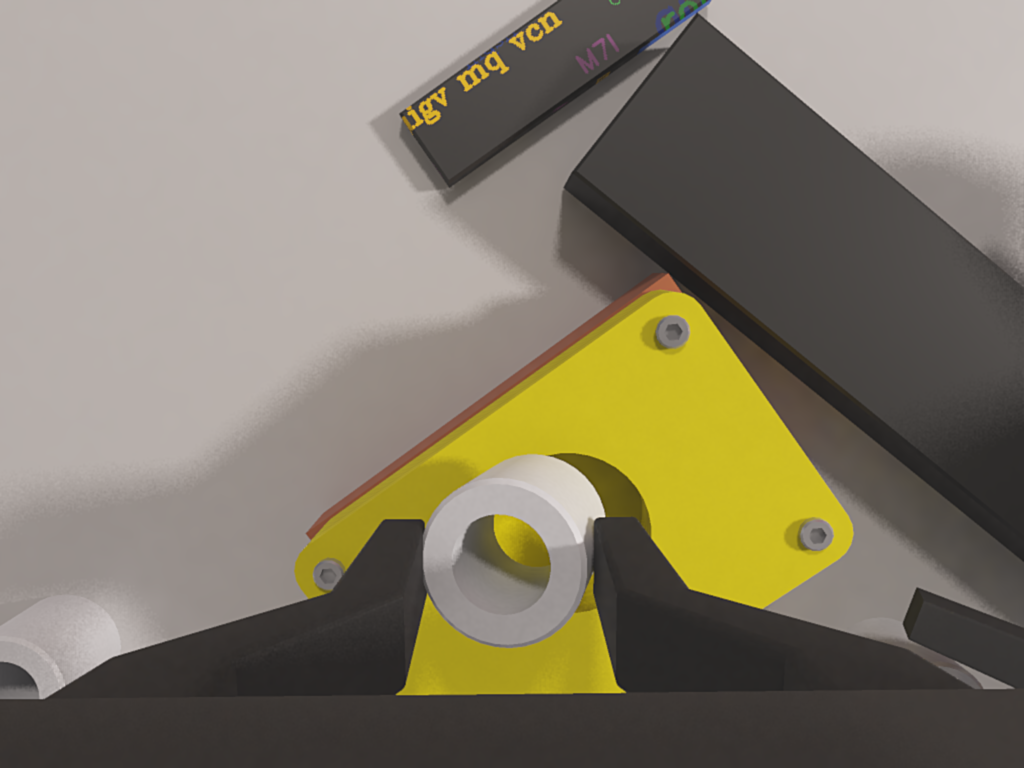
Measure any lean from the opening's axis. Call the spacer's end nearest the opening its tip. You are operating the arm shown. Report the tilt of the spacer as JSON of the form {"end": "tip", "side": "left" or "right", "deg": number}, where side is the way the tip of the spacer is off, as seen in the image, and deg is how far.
{"end": "tip", "side": "right", "deg": 10}
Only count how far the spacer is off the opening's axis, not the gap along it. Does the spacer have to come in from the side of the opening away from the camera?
No
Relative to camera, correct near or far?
Far
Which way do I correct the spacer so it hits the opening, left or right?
right
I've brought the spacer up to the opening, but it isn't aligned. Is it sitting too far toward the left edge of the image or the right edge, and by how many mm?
The left edge, 4.9 mm
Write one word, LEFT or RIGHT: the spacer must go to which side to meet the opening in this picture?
RIGHT
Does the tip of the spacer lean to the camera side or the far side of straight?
It leans to the far side, by 5°.
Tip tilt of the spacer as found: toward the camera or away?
As found, the tip is tilted 5° away from the camera.
